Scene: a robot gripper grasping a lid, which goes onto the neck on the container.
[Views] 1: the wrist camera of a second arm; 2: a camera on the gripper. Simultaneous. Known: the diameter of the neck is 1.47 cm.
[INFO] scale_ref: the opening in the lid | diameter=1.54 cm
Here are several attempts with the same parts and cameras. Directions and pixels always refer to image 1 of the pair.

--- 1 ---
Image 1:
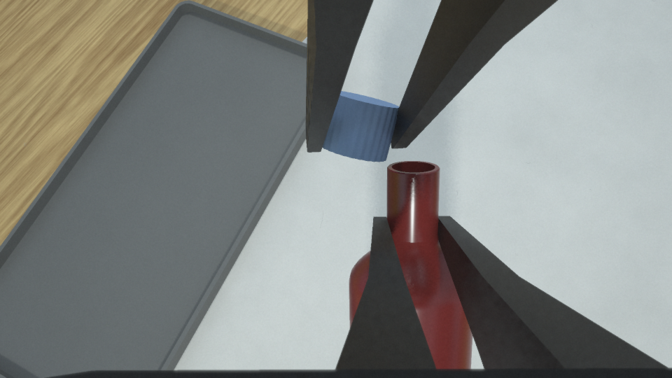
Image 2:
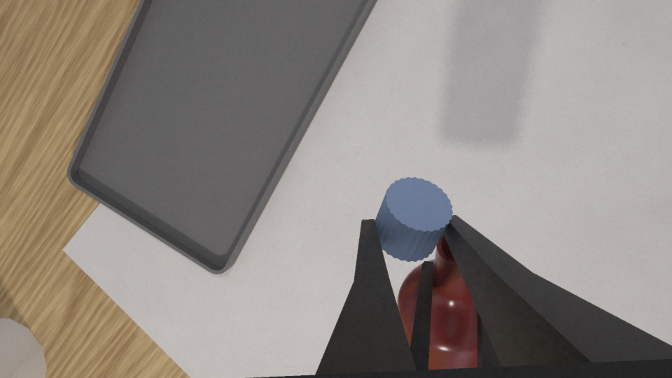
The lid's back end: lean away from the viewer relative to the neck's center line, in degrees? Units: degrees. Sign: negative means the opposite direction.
3
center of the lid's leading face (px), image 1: (352, 151)
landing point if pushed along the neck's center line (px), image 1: (352, 169)

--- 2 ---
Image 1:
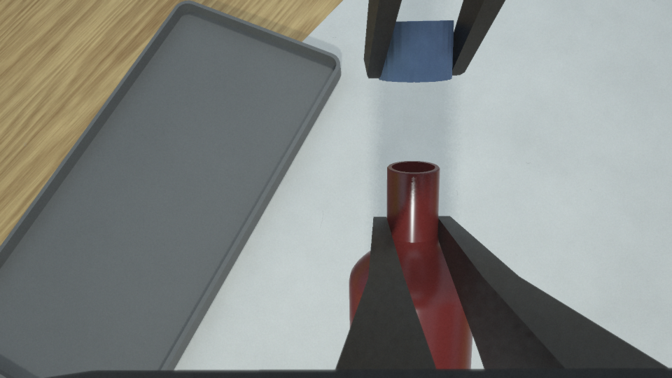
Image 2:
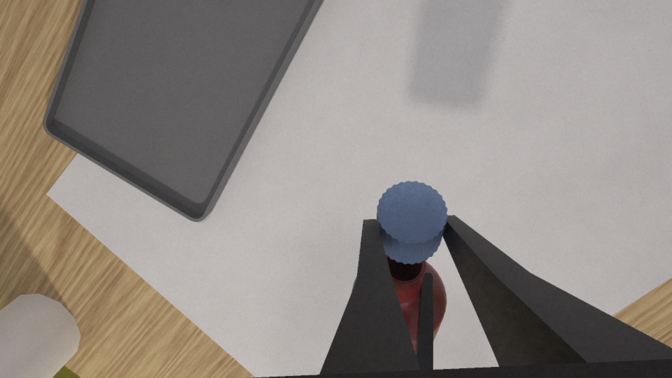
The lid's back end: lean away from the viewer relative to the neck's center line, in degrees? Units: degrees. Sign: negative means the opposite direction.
0
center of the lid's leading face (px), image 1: (415, 78)
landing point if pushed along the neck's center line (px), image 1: (413, 166)

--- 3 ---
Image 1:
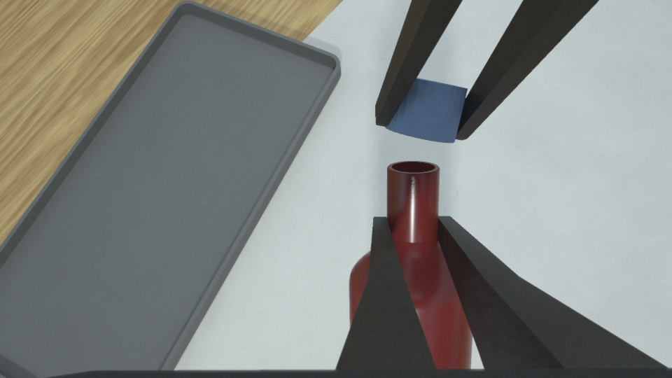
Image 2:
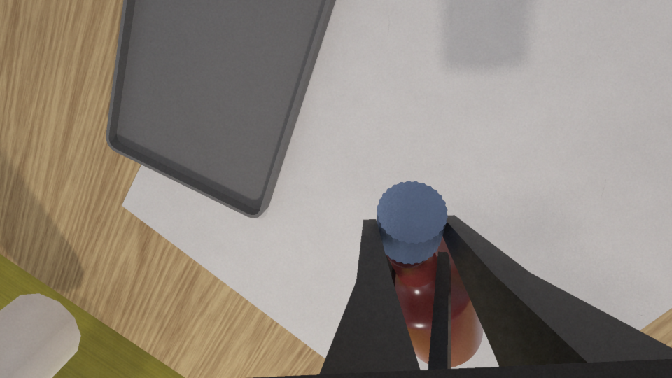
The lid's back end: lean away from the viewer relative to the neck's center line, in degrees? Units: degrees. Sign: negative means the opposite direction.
5
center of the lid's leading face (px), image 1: (419, 134)
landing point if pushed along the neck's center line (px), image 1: (418, 166)

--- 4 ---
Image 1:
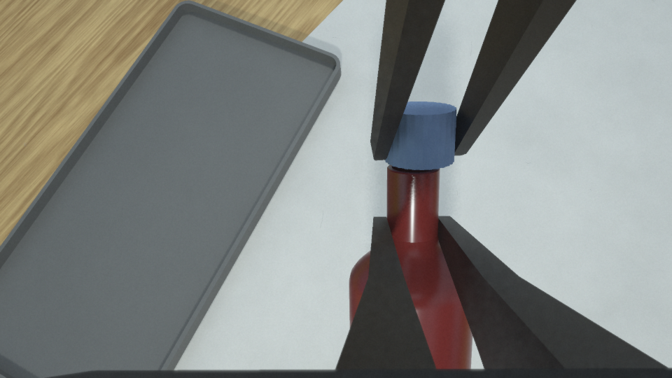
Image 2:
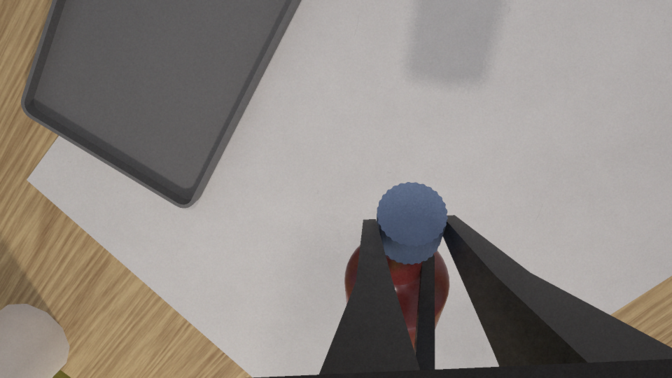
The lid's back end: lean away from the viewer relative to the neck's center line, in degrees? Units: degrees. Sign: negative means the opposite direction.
-2
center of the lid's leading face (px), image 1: (419, 159)
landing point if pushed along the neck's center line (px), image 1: (418, 165)
